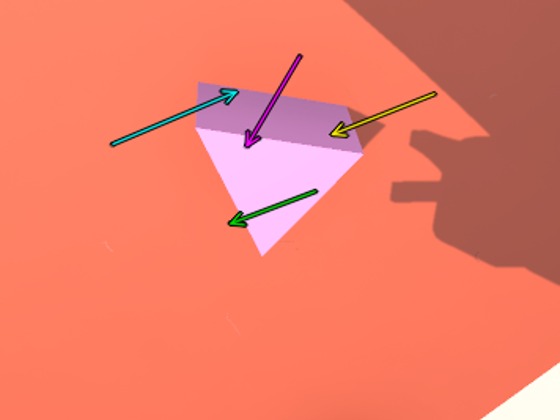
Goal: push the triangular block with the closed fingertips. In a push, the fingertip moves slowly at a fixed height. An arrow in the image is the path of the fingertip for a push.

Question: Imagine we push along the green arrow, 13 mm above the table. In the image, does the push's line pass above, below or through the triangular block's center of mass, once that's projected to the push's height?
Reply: Below it

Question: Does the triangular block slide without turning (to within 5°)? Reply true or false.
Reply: false
